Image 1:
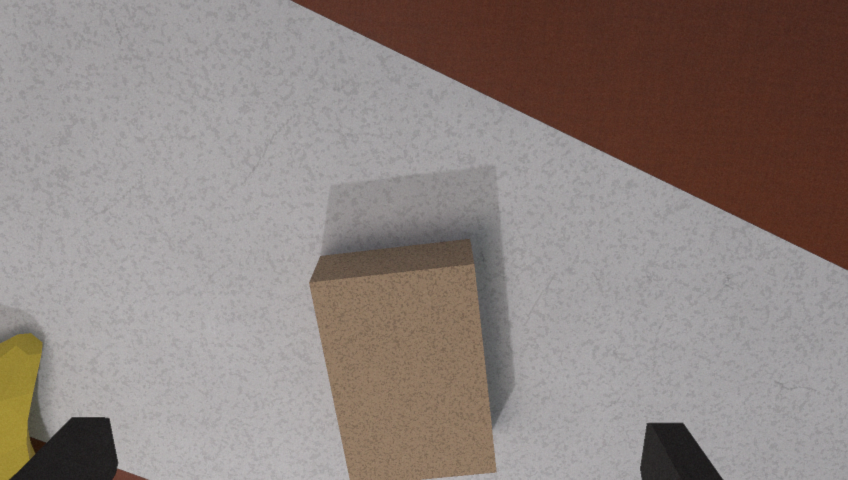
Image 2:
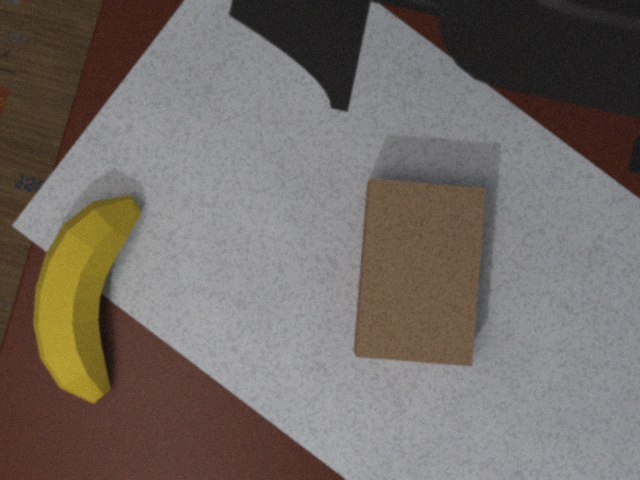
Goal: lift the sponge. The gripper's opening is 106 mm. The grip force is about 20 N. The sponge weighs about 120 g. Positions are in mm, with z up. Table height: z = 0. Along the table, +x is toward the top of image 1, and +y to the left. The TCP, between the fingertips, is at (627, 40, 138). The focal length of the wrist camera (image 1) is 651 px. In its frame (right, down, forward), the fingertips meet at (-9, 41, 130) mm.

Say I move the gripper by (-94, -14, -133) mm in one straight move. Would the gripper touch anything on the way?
No

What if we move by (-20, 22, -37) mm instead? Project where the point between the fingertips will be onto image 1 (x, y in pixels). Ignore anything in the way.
(309, 415)

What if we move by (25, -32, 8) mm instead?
(553, 355)

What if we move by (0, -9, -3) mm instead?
(424, 435)

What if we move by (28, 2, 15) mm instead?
(356, 362)

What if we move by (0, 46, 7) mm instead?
(136, 465)

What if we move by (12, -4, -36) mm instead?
(404, 307)

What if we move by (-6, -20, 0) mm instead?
(476, 469)
